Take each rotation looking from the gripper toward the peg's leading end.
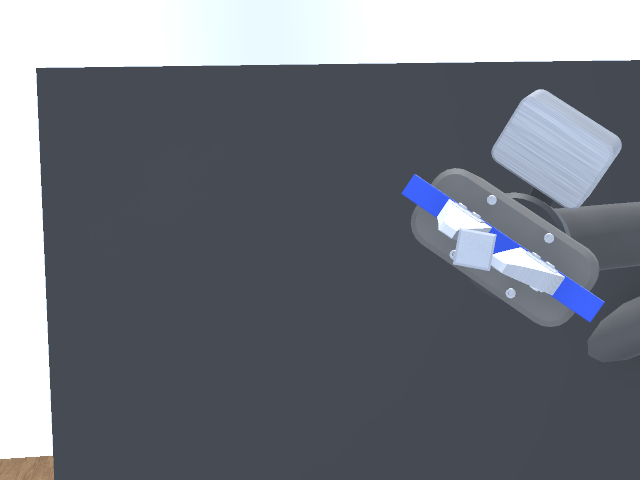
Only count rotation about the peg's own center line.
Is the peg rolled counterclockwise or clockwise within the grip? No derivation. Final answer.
clockwise
